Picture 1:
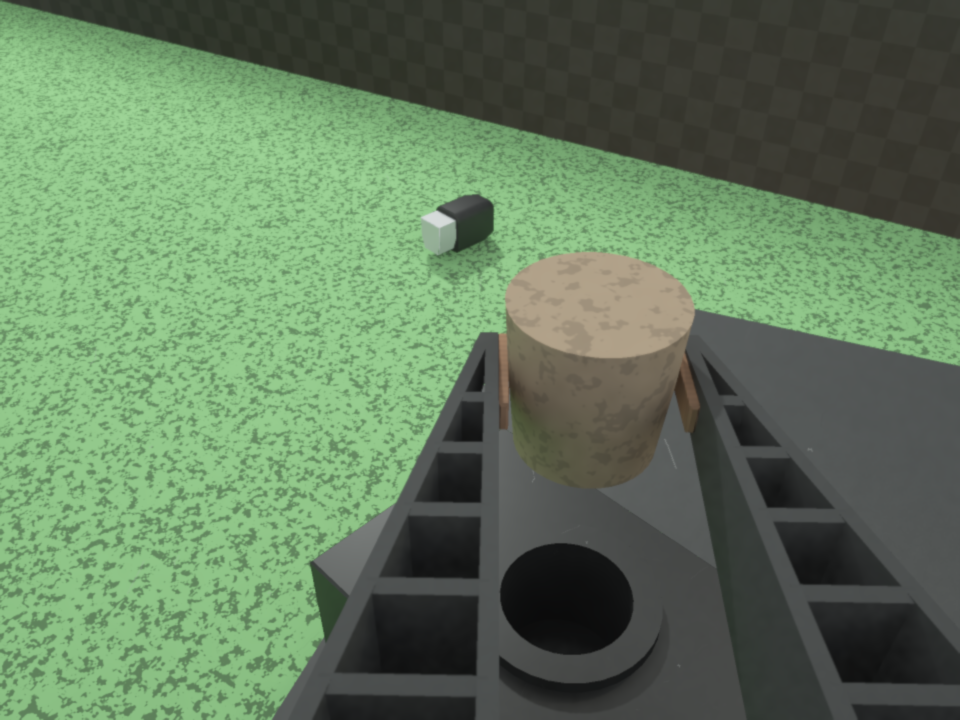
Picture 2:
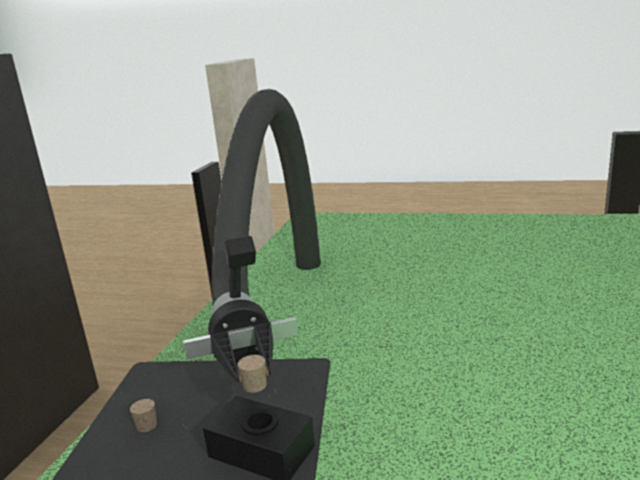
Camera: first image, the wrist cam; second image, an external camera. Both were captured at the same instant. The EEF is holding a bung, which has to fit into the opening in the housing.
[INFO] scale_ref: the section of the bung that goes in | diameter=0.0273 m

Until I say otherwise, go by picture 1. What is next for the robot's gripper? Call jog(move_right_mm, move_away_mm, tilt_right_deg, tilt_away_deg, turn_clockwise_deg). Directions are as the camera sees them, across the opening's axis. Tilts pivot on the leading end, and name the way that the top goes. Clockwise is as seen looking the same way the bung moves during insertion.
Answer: jog(0.0, 0.2, 0, 0, 0)
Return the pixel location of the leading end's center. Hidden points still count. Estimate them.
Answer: [583, 436]
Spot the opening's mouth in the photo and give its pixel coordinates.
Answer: [566, 595]
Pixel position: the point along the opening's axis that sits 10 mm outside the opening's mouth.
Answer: [569, 565]
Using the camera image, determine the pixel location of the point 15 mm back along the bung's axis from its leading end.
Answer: [591, 369]
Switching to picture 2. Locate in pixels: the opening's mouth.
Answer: [260, 420]
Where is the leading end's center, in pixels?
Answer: [254, 385]
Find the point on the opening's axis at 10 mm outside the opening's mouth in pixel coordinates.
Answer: [259, 413]
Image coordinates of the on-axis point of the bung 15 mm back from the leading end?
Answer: [253, 373]
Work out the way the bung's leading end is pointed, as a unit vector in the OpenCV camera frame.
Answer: [0.08, 0.93, 0.35]
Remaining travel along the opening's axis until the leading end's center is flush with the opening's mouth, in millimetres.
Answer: 46.0 mm
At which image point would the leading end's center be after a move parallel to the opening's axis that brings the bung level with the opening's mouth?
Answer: [260, 420]
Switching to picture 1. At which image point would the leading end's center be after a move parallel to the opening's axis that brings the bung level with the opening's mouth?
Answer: [566, 596]
